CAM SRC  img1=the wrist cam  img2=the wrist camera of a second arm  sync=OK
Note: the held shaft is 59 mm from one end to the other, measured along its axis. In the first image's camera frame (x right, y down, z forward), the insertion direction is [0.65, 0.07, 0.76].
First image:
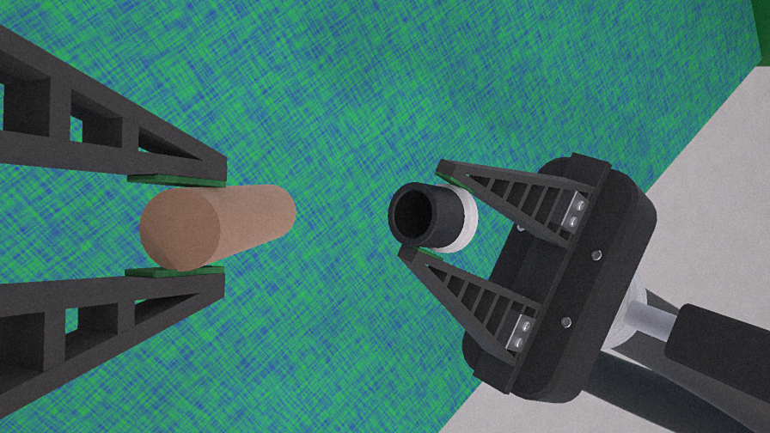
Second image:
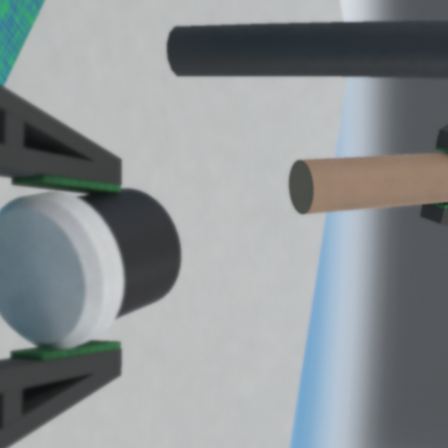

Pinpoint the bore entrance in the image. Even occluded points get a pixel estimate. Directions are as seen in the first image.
(411, 214)
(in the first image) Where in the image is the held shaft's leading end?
(268, 211)
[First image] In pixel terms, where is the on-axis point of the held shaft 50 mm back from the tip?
(198, 226)
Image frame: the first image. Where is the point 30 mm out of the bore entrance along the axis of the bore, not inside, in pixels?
(351, 206)
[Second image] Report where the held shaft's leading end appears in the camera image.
(300, 187)
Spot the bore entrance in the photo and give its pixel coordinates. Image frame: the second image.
(133, 246)
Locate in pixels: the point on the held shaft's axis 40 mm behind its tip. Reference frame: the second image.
(422, 178)
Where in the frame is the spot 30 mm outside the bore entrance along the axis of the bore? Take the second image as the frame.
(221, 220)
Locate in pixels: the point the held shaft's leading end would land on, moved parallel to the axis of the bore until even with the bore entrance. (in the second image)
(145, 228)
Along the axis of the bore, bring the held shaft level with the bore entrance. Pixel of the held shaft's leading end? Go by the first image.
(416, 226)
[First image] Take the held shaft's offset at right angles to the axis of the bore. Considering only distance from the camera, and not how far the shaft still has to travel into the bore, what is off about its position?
It is too close to the camera
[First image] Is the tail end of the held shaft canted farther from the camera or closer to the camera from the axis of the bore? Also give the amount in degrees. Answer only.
Closer, 36 deg
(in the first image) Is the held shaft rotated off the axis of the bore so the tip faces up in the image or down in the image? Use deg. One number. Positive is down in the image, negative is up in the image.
-4
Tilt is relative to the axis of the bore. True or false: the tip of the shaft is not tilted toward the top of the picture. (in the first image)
False
